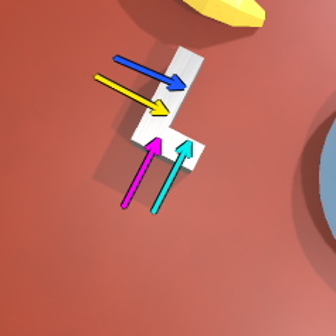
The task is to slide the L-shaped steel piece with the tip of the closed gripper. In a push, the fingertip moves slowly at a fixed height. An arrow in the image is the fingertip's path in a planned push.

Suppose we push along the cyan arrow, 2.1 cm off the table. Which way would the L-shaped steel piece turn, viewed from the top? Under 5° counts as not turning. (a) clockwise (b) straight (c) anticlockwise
c

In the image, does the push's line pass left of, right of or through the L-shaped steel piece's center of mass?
Right of it

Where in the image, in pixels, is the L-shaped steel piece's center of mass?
(170, 116)

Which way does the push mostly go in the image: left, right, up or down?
up

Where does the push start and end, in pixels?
From (153, 211) to (188, 143)
